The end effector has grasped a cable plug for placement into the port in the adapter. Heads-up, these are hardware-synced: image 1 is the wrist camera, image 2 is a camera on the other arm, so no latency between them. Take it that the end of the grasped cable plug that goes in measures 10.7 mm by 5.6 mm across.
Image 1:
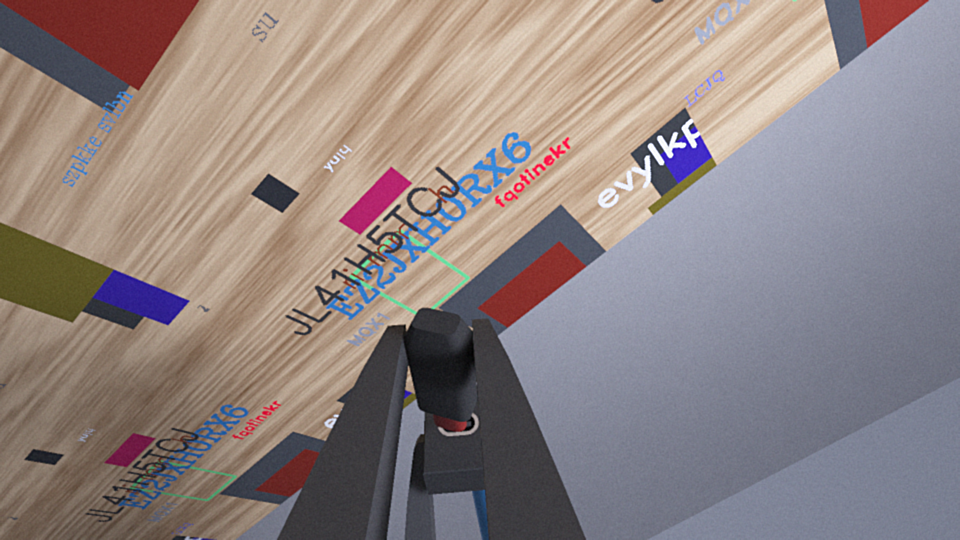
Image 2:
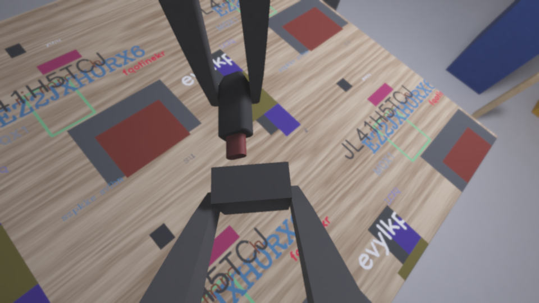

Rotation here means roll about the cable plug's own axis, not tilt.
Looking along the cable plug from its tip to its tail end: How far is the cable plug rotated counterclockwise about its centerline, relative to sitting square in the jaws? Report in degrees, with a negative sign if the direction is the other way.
+22
